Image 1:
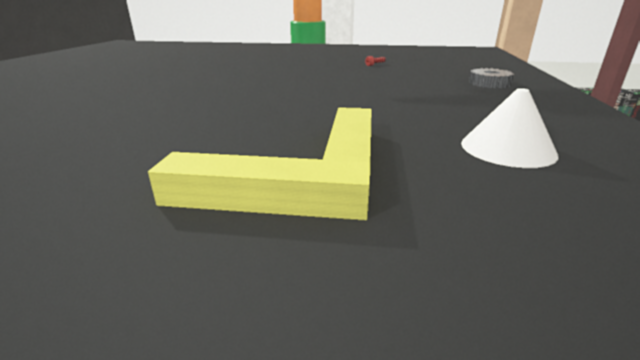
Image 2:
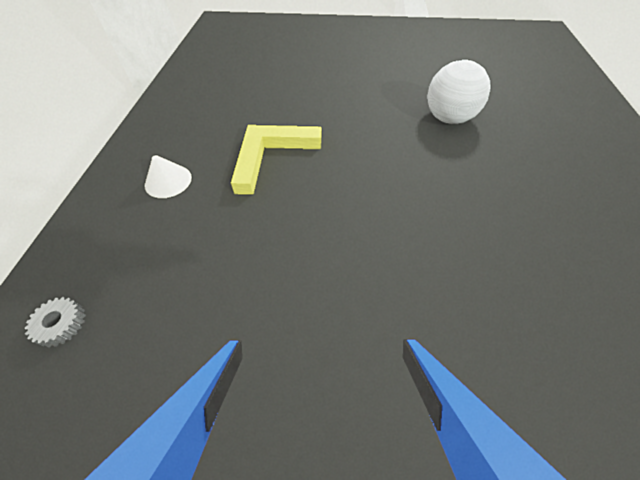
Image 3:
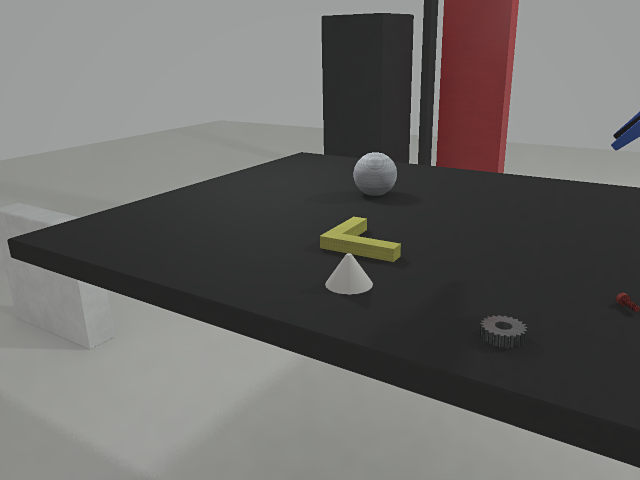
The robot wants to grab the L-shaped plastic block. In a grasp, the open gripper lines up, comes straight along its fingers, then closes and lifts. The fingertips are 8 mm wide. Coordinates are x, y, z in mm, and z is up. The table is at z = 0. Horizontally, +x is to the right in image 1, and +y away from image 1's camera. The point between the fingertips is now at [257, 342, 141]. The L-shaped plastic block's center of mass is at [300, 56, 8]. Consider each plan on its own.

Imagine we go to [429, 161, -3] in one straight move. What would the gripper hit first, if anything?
The table

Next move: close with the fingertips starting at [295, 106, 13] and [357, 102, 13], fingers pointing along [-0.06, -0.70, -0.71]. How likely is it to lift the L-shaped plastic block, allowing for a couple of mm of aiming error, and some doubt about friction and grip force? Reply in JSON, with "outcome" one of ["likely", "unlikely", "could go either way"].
{"outcome": "likely"}

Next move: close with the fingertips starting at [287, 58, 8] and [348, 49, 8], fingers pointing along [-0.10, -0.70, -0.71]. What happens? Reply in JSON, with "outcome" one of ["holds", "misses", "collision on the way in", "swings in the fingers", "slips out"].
{"outcome": "holds"}

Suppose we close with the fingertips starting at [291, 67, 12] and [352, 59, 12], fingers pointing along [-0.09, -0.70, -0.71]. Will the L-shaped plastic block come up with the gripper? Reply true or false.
true
